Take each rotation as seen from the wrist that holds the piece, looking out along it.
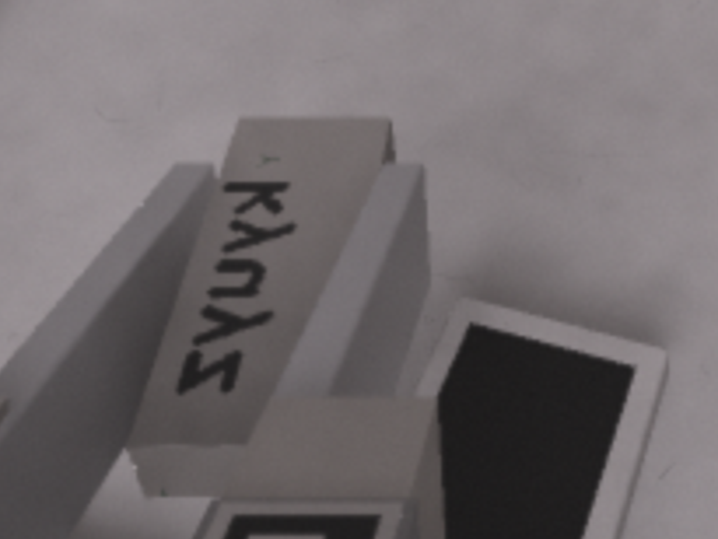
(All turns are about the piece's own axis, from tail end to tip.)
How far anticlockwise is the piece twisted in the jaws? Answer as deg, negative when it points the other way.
-3

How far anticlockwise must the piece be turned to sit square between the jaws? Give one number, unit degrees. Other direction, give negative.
3
